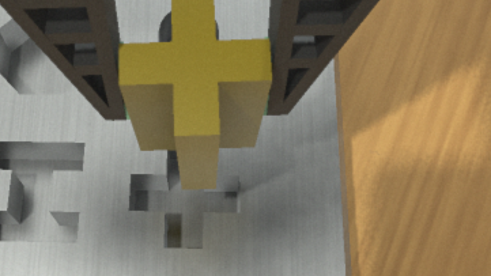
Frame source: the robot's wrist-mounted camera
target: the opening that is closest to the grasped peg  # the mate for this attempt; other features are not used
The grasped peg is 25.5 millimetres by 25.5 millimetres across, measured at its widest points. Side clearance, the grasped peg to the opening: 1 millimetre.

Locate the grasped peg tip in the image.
(197, 133)
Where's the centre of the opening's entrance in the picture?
(184, 193)
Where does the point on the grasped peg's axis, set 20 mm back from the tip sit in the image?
(196, 107)
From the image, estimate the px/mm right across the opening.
4.0
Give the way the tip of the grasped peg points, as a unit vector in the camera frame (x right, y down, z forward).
[0.03, 0.32, 0.95]
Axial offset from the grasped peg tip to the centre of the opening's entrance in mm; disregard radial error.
24.8 mm
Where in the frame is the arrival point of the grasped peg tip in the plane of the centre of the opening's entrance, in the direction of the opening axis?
(198, 166)
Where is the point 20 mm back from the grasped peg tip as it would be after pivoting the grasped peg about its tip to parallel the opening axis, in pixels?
(195, 99)
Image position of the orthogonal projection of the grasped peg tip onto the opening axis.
(181, 163)
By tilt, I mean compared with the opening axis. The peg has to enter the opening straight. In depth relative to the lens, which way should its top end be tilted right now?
Away from the lens
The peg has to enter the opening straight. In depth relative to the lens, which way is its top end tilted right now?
Toward the lens
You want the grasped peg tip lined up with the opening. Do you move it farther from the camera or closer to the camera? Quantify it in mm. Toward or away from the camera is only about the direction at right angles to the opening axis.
6.8 mm closer
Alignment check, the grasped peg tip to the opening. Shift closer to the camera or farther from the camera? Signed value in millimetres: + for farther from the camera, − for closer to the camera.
-6.8
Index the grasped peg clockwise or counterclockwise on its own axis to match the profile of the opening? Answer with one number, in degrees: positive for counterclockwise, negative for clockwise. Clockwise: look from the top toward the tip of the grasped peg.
-3
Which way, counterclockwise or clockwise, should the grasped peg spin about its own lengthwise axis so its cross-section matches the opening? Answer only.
clockwise
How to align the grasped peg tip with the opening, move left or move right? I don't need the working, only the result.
left
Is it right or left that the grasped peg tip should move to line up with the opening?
left
